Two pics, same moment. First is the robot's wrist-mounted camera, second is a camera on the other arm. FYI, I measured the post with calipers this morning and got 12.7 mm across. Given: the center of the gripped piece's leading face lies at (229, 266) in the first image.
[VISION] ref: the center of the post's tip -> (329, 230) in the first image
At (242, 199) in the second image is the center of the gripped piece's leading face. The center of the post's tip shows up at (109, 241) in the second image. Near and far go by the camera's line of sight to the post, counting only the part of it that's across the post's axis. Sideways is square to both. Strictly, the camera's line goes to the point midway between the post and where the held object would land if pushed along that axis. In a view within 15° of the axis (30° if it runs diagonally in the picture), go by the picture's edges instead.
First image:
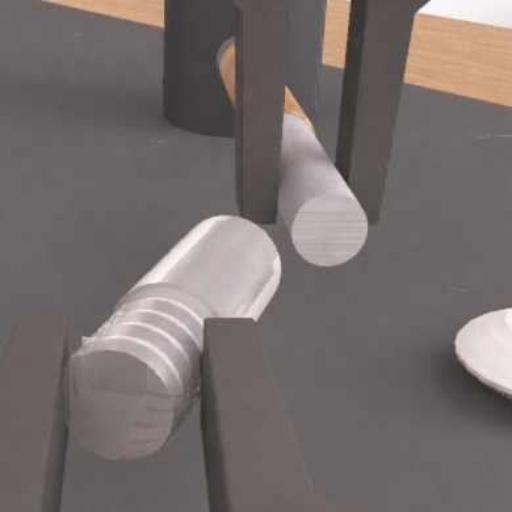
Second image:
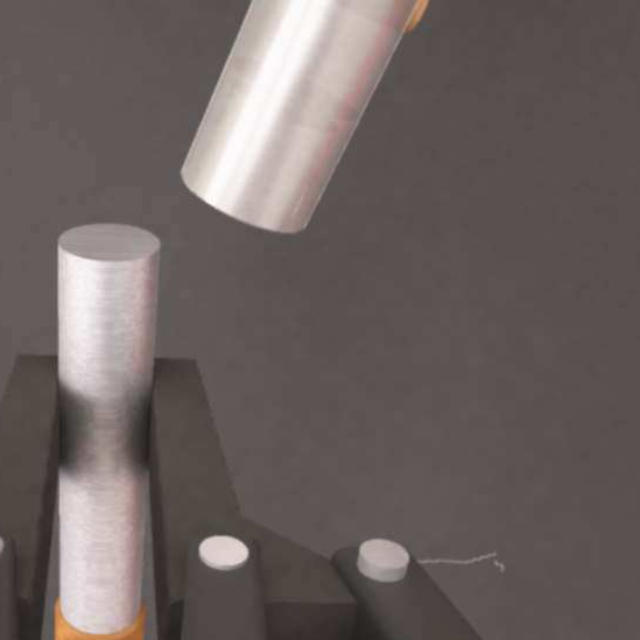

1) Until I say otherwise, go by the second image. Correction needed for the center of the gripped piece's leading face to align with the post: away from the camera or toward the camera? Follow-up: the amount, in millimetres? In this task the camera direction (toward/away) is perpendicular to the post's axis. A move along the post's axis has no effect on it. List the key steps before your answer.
The second image: leading end at (242, 199), post at (109, 241)
The first image: leading end at (229, 266), post at (329, 230)
Let g be the gap along the axis, d the offset away from the second image's camera, and s the offset to the right in the second image
s ≈ 16.3 mm
In the second image it looks 5.8 mm out along the axis: 0.93 g + 0.37 d - 0.03 s = 5.8
In the first image it looks -2.6 mm out along the axis: 0.35 g + 0.77 d - 0.53 s = -2.6
Solving: g = 4.4 mm, d = 5.8 mm
Answer: toward, 5.8 mm

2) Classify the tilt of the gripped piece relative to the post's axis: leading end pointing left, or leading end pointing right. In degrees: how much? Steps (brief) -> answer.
Leading end at (242, 199)
20 mm back along its center line: (314, 44)
If it were straight, that would be at (260, 31)
The difference has a component of 55.7 px right
At about 8.71 px/mm, that's 55.7 / 8.71 = 6.4 mm
Its rear end leans asin(6.4 / 20) = 19° that way, so its leading end points left
Answer: left, 19 deg
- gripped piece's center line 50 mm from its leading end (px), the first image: (130, 387)
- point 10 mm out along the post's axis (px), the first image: (340, 250)
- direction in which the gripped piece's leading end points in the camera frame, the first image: [0.30, -0.38, 0.88]
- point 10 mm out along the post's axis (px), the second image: (111, 161)
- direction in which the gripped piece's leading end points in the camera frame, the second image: [-0.36, 0.78, 0.52]
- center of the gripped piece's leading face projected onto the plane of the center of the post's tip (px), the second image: (239, 231)
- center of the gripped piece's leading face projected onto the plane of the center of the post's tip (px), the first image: (227, 257)
